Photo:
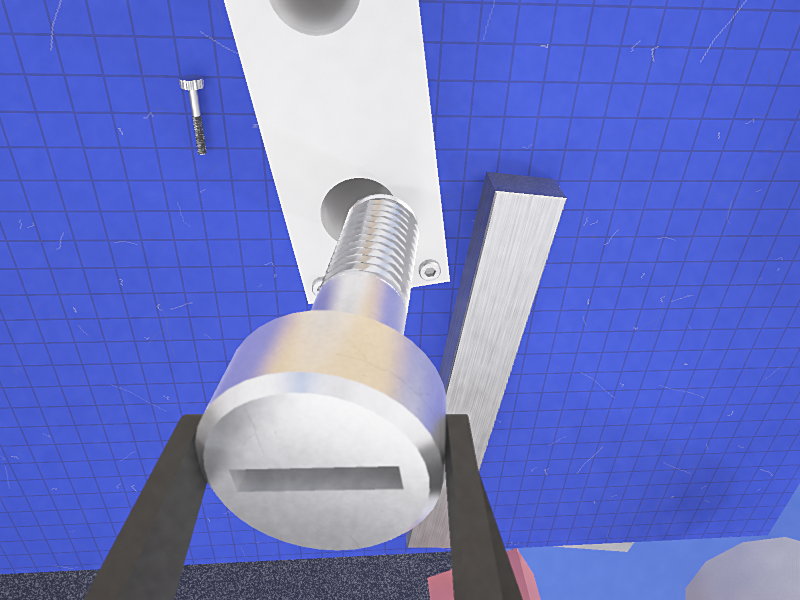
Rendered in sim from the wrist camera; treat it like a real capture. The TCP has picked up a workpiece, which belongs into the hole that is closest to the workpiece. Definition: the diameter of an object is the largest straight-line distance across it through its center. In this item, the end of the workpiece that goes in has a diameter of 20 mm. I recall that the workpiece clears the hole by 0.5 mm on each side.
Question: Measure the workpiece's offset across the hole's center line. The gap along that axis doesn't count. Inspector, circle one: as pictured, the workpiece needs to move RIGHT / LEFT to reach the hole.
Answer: Left
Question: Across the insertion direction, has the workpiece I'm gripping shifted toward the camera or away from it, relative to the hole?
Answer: It has shifted away from the camera.
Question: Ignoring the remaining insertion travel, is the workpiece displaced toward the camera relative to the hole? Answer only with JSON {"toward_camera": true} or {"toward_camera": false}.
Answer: {"toward_camera": false}
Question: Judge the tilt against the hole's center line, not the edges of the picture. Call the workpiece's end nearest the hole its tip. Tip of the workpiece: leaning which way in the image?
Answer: Right
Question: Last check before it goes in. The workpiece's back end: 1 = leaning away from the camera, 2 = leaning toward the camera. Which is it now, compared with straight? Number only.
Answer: 2
